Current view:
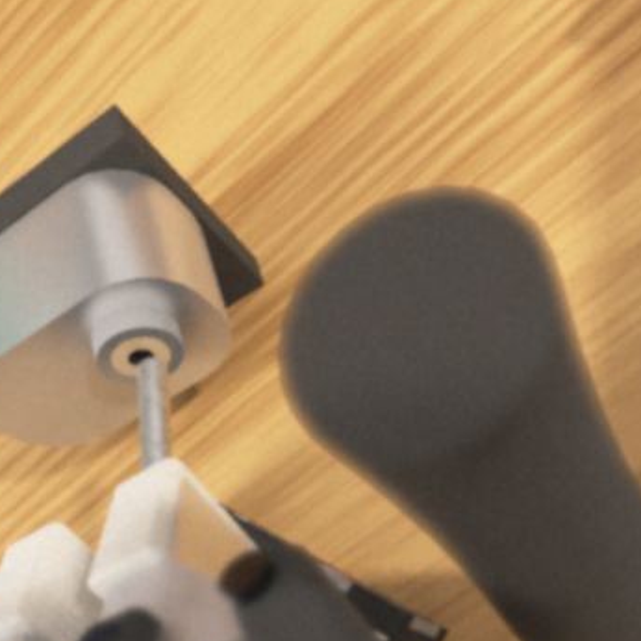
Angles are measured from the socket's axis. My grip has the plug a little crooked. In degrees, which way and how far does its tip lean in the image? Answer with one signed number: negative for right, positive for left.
-10°
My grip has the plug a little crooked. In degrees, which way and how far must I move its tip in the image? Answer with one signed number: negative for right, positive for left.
10°
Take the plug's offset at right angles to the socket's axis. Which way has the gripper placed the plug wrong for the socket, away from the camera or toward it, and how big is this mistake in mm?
Toward the camera, 19.2 mm.
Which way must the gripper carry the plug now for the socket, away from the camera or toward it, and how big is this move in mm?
Away from the camera, 19.2 mm.
